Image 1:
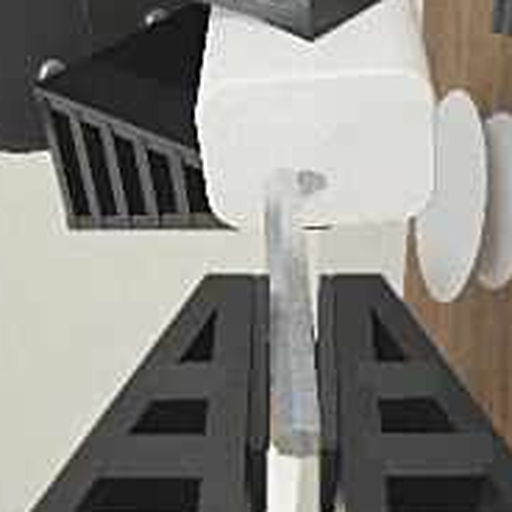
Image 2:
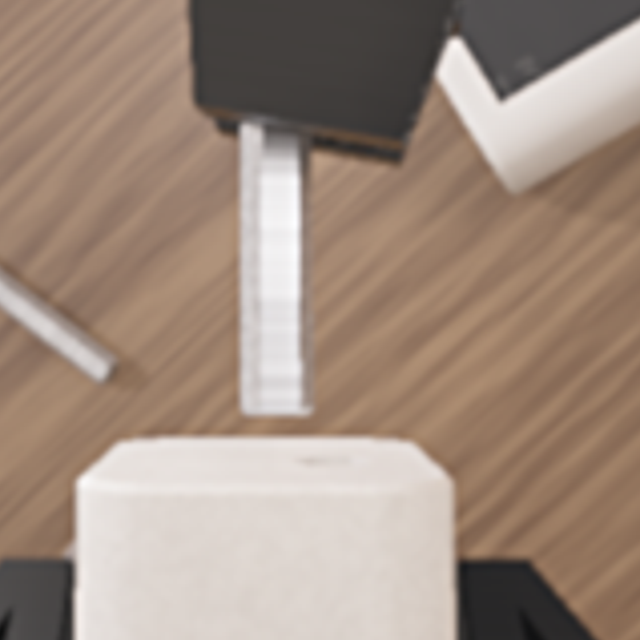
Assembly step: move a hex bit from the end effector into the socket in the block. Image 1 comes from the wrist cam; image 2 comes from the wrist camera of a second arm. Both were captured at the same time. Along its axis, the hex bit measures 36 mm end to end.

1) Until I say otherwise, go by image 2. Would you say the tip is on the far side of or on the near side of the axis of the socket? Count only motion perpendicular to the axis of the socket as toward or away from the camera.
Near side
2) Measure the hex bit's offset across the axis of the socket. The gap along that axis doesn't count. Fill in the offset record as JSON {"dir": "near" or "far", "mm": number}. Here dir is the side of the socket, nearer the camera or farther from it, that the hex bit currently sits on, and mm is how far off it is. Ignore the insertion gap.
{"dir": "near", "mm": 3}
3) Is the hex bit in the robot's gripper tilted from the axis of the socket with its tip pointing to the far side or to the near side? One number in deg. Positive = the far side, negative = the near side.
-3
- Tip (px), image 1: (281, 181)
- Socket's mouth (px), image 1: (307, 185)
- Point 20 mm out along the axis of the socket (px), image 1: (309, 306)
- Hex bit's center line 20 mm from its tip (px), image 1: (290, 306)
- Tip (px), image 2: (277, 413)
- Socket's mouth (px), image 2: (333, 461)
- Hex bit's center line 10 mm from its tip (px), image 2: (276, 265)
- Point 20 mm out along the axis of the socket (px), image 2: (331, 174)
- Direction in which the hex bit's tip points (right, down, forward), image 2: [0.00, 0.98, -0.18]
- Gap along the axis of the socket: 3 mm
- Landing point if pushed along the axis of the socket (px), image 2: (277, 466)
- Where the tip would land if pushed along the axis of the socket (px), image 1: (281, 162)
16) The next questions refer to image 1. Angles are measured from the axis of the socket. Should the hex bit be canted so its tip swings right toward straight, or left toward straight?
Right
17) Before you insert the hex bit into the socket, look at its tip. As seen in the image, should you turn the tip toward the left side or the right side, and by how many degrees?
The right side, 3 degrees
